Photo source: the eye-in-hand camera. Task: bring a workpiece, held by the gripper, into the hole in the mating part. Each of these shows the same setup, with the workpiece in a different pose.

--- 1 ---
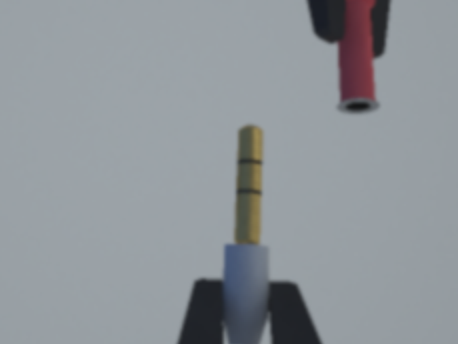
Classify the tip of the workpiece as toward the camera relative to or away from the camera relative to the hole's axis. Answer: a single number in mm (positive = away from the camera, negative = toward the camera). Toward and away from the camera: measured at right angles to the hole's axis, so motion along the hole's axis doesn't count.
-17.1
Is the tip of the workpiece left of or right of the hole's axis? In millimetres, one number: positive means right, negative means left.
-27.9
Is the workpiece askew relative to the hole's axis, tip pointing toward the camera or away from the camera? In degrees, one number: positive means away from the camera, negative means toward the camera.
-4.1
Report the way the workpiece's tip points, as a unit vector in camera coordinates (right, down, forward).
[0.07, -0.96, 0.29]
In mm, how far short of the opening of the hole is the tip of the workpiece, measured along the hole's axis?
12.1 mm

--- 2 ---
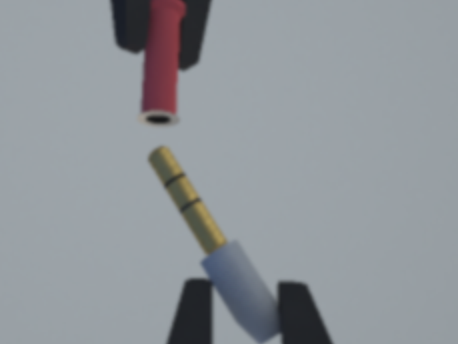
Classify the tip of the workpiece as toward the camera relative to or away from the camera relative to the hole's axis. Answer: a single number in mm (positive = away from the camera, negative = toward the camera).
0.1
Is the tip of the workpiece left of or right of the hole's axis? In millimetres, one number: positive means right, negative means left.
-0.1
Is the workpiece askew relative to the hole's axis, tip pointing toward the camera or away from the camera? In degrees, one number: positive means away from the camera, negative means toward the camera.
1.2
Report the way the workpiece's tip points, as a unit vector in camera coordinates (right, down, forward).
[-0.51, -0.80, 0.33]
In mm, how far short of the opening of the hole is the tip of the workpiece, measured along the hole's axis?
8.8 mm

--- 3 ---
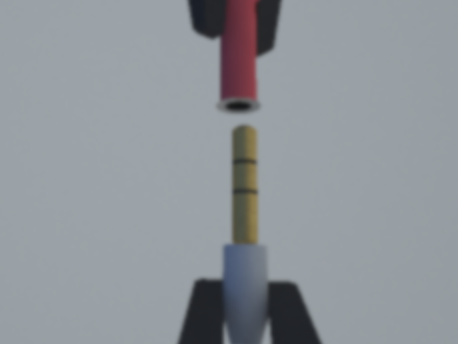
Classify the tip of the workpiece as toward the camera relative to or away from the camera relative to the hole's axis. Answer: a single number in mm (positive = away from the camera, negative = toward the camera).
1.4
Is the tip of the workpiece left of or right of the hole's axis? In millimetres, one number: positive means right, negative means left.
1.5
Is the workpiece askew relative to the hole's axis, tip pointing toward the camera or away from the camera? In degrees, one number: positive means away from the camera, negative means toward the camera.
-3.8
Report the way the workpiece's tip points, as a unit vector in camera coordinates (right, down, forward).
[0.03, -0.96, 0.29]
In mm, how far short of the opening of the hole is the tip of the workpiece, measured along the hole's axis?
5.4 mm

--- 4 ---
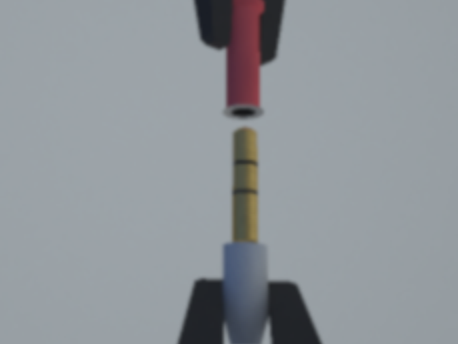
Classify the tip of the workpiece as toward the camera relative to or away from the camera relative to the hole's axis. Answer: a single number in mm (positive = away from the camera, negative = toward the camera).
-8.9
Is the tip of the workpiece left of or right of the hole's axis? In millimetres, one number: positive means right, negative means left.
0.4
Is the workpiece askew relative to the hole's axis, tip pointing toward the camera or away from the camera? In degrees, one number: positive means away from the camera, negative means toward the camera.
0.0
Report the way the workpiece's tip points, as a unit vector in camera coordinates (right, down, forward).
[0.05, -0.93, 0.35]
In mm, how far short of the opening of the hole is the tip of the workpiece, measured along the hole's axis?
8.5 mm

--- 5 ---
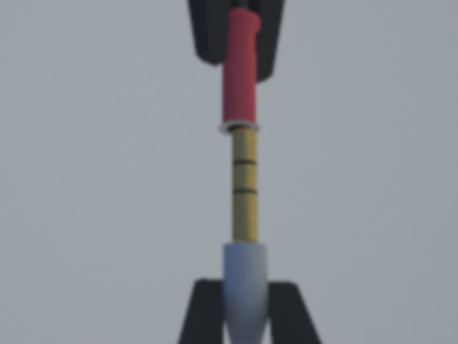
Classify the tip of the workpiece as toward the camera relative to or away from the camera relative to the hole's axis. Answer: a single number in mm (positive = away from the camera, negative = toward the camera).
-7.3
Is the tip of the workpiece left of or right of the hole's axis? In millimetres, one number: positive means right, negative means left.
1.4
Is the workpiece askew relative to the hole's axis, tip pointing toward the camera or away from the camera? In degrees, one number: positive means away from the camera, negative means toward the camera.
-3.3
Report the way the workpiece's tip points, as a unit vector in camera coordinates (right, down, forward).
[0.04, -0.93, 0.35]
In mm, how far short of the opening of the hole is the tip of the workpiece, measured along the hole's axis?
3.5 mm

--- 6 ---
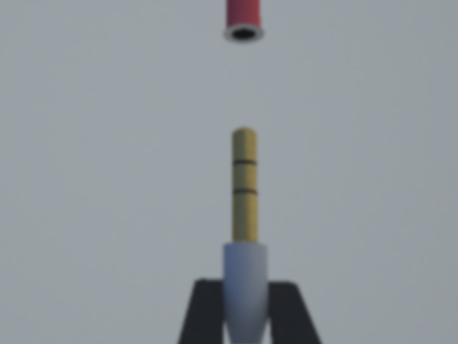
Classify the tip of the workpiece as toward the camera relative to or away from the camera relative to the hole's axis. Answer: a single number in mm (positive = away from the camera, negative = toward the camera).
0.0
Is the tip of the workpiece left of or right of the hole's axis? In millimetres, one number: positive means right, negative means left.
0.0
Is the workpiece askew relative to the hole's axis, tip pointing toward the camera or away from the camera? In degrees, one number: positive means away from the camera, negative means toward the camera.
0.0
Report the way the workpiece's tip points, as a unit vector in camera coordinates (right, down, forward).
[0.04, -0.93, 0.35]
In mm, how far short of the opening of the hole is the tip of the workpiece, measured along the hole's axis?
28.1 mm

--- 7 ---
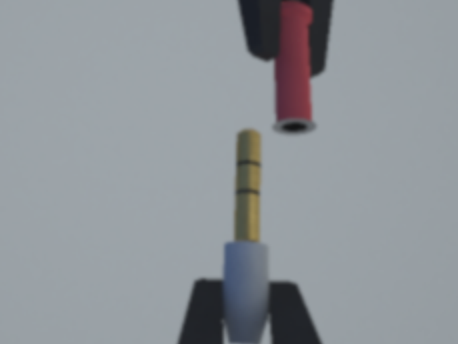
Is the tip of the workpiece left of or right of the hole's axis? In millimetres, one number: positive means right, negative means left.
-11.7
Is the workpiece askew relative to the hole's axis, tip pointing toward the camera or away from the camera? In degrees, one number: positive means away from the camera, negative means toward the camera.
0.4
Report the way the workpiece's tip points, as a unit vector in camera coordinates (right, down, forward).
[0.08, -0.92, 0.39]
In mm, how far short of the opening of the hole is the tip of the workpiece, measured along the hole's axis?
1.9 mm

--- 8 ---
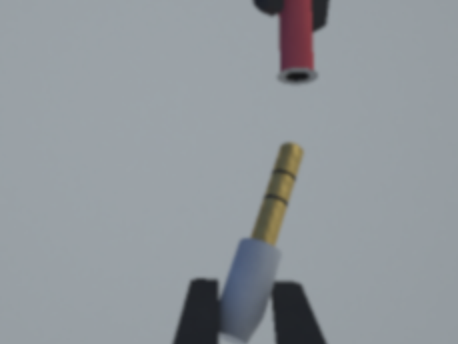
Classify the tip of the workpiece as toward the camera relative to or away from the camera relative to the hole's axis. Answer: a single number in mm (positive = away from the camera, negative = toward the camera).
-2.7
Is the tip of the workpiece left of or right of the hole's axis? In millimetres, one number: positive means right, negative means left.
-1.9
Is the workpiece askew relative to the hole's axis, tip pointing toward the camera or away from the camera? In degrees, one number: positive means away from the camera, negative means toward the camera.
12.4
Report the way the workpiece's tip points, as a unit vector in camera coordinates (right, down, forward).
[0.36, -0.81, 0.46]
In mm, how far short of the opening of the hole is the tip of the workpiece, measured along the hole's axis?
21.7 mm
